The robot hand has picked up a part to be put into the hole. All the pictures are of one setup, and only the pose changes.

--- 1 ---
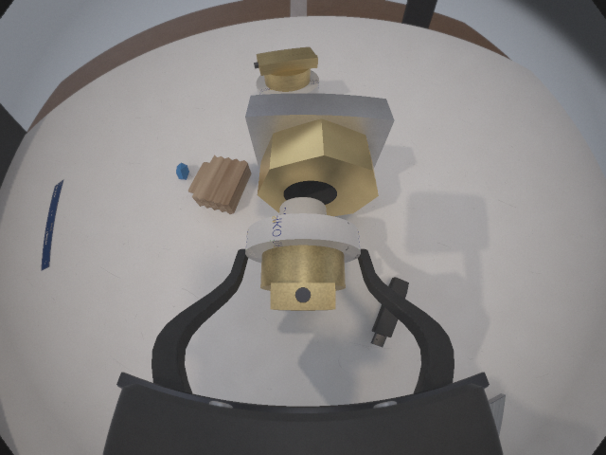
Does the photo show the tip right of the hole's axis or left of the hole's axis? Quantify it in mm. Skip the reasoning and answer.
Left, 3.8 mm
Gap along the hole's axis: 4.2 mm

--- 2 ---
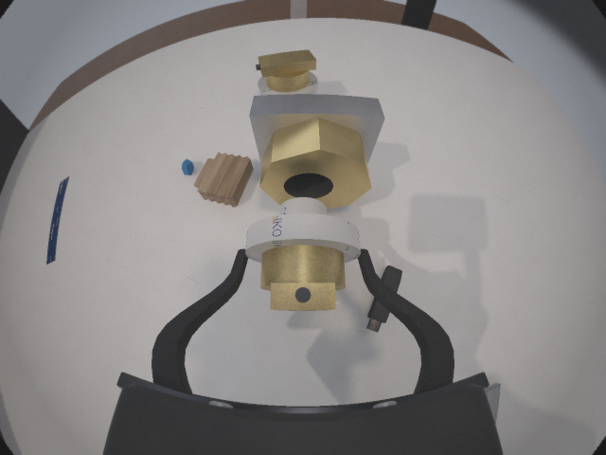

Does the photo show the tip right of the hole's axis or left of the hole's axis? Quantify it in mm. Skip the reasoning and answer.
Left, 3.0 mm
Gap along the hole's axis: 13.0 mm

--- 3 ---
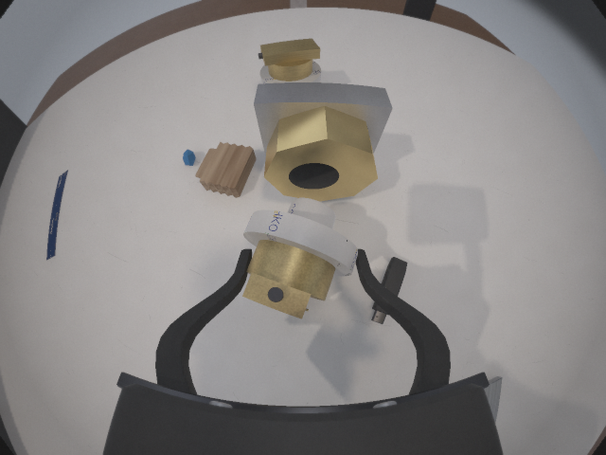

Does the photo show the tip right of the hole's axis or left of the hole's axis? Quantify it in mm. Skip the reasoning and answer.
Left, 0.4 mm
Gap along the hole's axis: 18.0 mm
